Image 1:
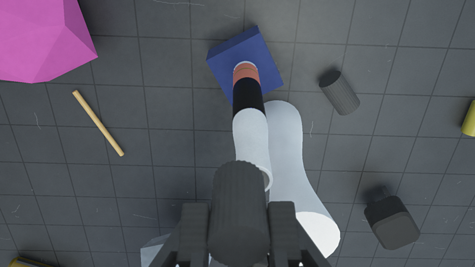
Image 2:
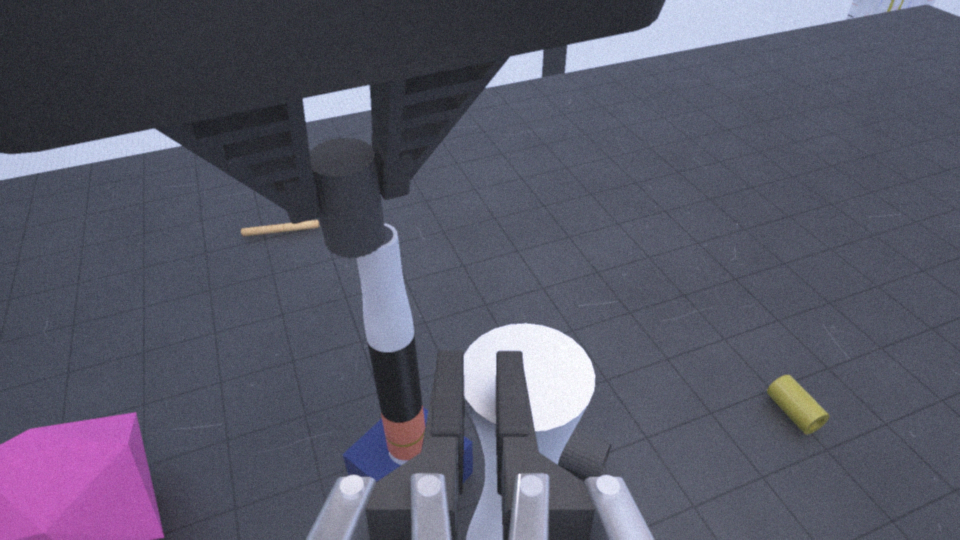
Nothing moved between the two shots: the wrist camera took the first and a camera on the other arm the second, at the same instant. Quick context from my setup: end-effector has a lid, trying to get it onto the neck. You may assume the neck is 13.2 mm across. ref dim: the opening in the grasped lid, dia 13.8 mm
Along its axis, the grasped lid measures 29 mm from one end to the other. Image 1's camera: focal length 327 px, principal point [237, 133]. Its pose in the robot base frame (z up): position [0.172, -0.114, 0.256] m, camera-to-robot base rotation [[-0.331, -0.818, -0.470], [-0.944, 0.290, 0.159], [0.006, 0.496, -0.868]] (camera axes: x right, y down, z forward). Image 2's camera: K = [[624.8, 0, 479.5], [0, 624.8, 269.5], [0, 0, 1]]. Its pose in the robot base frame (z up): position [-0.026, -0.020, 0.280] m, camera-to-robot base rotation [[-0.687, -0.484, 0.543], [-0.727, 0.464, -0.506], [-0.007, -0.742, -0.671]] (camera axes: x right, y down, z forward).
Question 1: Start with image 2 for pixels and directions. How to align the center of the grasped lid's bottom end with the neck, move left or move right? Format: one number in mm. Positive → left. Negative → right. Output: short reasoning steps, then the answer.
Leading end at [355, 237], neck at [375, 235]
Gap along the axis ≈ 0.6 mm
Pushed straight on, it lands at [355, 238]
Its miss has a component of 19.8 px left
Scale that way ≈ 3.41 px/mm
Offset = 19.8 / 3.41 = 5.8 mm
=> -5.8
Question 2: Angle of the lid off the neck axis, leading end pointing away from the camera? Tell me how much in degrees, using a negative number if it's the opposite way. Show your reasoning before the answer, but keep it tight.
If it were straight, the lid would be seen about 52° from end-on
It's seen about 49° from end-on
Its rear end leans 52 - 49 = 3° towards the camera, so its leading end points away from the camera
=> 3
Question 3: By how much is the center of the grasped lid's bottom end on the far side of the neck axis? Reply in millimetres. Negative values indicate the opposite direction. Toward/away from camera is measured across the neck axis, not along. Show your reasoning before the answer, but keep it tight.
Image 2: leading end at [355, 237], neck at [375, 235]
Image 1: leading end at [238, 180], neck at [254, 181]
Let g be the gap along the axis, d the offset away from image 2's camera, and s the offset to the right in image 2
s ≈ -5.8 mm
In image 2 it looks 0.3 mm out along the axis: 0.79 g + 0.62 d + 0.01 s = 0.3
In image 1 it looks -0.8 mm out along the axis: 0.62 g - 0.76 d + 0.21 s = -0.8
Solving: g = 0.5 mm, d = -0.1 mm
=> -0.1
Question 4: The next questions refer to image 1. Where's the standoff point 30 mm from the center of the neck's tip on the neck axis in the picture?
[260, 248]
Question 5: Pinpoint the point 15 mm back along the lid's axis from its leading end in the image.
[238, 211]
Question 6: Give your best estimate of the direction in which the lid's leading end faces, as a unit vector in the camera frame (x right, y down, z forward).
[0.00, -0.54, 0.84]
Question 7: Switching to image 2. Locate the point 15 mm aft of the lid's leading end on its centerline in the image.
[348, 197]
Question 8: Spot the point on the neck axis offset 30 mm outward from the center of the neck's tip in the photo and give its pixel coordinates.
[361, 147]
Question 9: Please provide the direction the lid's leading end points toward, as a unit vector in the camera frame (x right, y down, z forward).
[-0.01, 0.71, 0.71]
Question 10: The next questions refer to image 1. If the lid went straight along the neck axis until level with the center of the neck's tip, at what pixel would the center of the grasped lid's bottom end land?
[238, 179]
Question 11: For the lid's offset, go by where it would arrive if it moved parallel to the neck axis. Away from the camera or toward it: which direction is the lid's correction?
Away from the camera.
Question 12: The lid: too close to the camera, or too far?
Too close
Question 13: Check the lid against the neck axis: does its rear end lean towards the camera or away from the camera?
Away
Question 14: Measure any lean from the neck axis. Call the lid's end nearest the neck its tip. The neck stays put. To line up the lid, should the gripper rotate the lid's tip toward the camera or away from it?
Rotate the tip 3° away from the camera.
